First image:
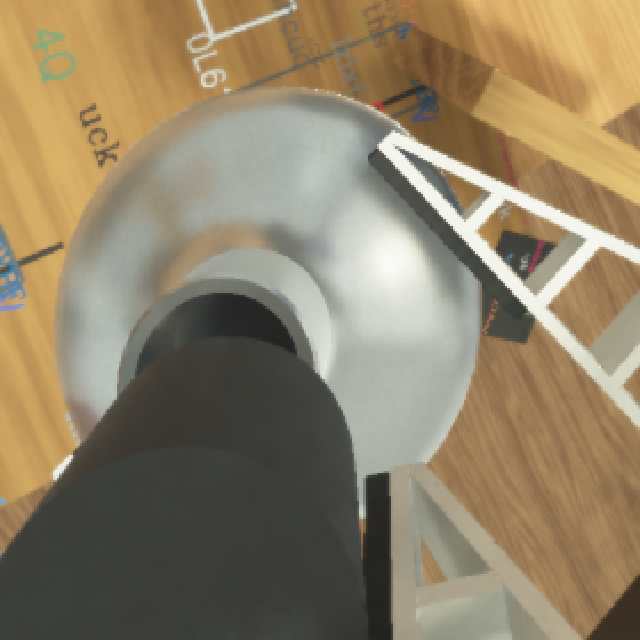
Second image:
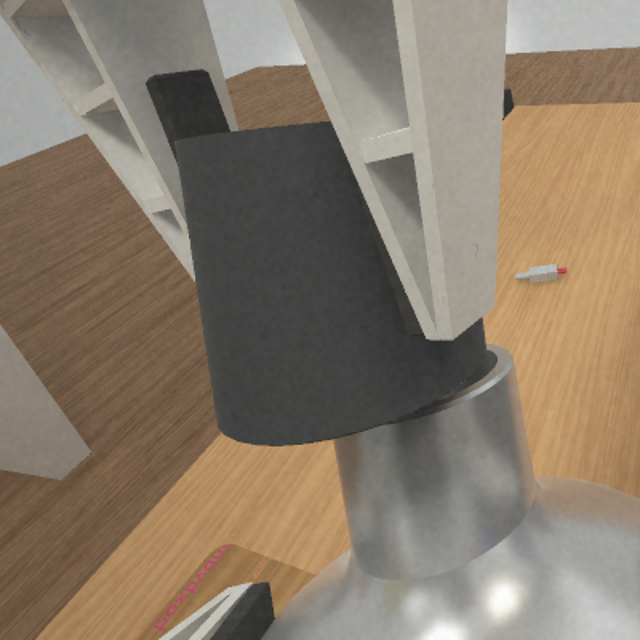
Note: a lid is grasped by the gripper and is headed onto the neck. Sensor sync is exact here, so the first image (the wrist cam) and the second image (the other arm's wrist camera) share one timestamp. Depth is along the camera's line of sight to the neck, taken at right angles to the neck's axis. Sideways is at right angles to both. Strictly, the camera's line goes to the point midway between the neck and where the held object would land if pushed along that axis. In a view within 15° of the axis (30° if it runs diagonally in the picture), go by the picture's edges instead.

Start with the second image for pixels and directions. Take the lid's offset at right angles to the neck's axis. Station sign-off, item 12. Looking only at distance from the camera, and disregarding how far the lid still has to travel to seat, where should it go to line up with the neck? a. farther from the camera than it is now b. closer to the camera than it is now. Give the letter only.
a
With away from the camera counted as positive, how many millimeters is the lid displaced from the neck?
-4.8 mm
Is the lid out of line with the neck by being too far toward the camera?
Yes
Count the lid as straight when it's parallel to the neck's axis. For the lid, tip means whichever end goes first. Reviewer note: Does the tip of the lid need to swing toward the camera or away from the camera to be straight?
The tip needs to swing 5° toward the camera.
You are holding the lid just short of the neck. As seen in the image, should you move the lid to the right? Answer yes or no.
Yes
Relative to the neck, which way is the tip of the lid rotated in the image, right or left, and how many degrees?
Left, 2 degrees
